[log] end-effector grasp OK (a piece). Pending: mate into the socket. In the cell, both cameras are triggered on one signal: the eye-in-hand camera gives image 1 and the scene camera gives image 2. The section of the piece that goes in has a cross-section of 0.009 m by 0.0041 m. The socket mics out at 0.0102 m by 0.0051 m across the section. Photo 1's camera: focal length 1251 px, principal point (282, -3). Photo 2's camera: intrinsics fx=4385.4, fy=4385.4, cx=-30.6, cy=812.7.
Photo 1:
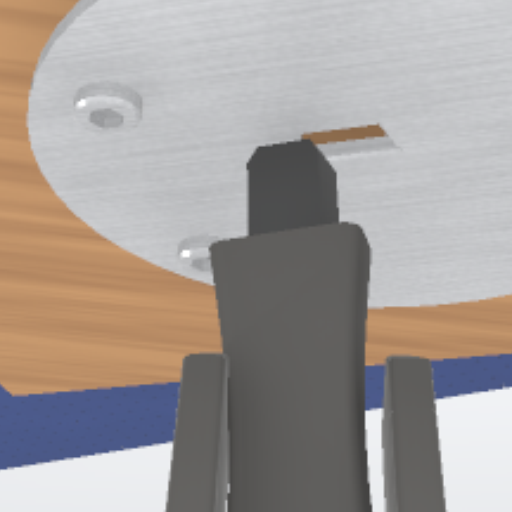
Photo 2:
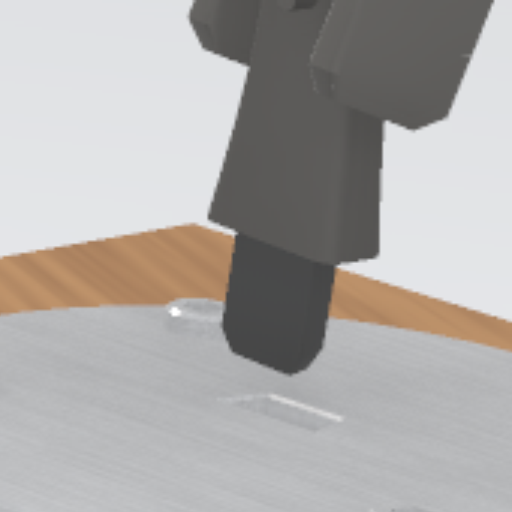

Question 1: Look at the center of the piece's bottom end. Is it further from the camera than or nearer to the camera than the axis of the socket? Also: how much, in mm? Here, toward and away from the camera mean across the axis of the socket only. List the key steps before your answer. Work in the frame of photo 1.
Photo 1: tip at (286, 150), socket at (344, 144)
Photo 2: tip at (272, 361), socket at (286, 410)
Let g be the gap along the axis, d the offset away from photo 1's camera, and s the offset to the right in photo 1
s ≈ -5.9 mm
In photo 1 it looks 0.6 mm out along the axis: 0.85 g + 0.53 d + 0.01 s = 0.6
In photo 2 it looks -1.7 mm across the axis (right is positive): -0.79 d + 0.62 s = -1.7
Solving: g = 2.3 mm, d = -2.5 mm
Answer: Nearer, 2.5 mm

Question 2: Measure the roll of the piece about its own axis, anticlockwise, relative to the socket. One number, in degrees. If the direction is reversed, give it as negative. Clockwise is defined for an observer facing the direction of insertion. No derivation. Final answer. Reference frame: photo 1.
-1

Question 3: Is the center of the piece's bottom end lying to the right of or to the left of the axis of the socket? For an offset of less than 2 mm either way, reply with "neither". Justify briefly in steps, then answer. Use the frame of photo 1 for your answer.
Tip at (286, 150), socket at (344, 144)
Gap along the axis ≈ 2.4 mm
Pushed straight in, it lands at (287, 130)
Its miss has a component of 57.7 px to the left
Scale that way ≈ 9.79 px/mm
Offset = 57.7 / 9.79 = 5.9 mm
Answer: Left

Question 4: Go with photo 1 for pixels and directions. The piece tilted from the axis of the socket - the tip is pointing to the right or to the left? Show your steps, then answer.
Tip at (286, 150)
30 mm back along its center line: (297, 448)
If it were straight, that would be at (280, 450)
The difference has a component of 17.2 px to the right
At about 11.74 px/mm, that's 17.2 / 11.74 = 1.5 mm
Its back end leans asin(1.5 / 30) = 3° that way, so its tip points to the left
Answer: Left

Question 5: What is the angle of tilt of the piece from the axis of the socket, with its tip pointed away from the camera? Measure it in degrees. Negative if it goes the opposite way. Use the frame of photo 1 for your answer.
1
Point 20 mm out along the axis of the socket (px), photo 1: (347, 326)
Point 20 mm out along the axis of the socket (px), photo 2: (313, 179)
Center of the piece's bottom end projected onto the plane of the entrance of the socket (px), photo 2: (268, 388)

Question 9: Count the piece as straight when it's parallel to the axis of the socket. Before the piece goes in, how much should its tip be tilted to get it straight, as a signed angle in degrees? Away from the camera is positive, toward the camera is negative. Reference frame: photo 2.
-2°
